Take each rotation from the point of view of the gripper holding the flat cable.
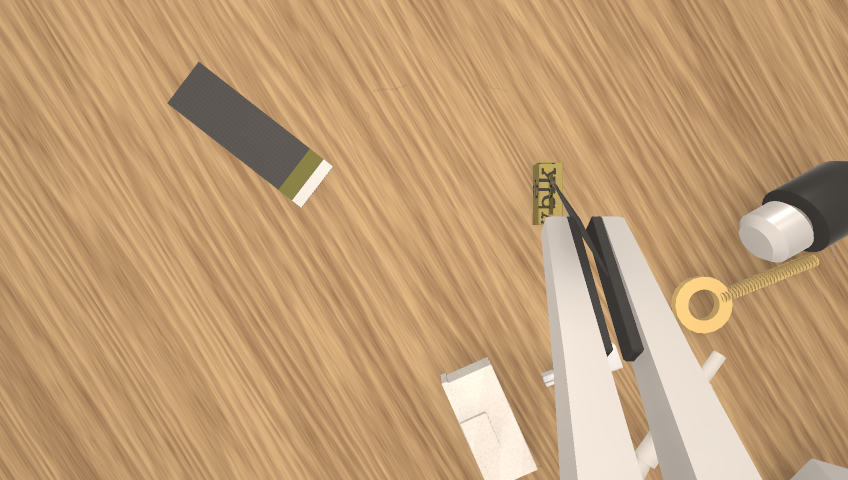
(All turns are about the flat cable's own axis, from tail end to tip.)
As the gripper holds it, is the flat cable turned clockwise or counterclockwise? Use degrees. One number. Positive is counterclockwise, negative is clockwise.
30
